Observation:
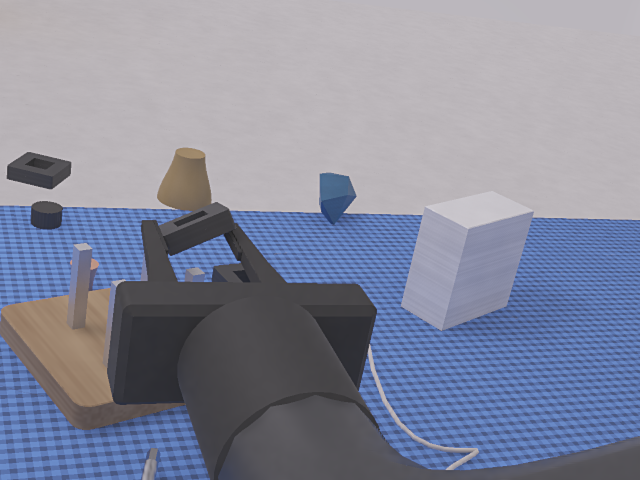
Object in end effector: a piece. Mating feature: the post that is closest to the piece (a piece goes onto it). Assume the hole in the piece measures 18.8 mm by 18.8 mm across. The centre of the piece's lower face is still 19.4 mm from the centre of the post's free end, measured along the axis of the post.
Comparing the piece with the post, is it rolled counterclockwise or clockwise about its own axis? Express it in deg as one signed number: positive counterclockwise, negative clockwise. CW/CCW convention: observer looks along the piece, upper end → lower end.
-19.8
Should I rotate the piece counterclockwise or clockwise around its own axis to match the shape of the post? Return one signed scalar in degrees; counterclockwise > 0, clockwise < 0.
+19.8
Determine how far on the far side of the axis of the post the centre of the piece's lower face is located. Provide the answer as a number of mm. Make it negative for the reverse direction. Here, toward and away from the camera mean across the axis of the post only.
+4.6
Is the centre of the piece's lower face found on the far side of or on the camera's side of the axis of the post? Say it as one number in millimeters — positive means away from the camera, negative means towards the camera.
+4.6
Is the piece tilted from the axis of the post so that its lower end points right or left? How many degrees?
Right, 29.3 degrees
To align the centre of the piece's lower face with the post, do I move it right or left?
Right
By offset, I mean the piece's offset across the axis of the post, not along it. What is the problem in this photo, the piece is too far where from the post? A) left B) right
A
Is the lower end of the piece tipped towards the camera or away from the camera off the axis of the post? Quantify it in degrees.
Towards, 12.3 degrees
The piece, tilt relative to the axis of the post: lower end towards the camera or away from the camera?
Towards
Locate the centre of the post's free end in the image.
(195,271)
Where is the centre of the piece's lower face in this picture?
(198,237)
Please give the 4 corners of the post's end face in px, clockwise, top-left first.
(185,269), (197,267), (205,273), (193,275)
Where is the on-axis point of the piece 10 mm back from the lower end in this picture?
(191,221)
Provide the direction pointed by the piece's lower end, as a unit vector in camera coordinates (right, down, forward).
[0.34, 0.91, 0.23]
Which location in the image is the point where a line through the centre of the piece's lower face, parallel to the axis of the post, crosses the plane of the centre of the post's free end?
(193,267)
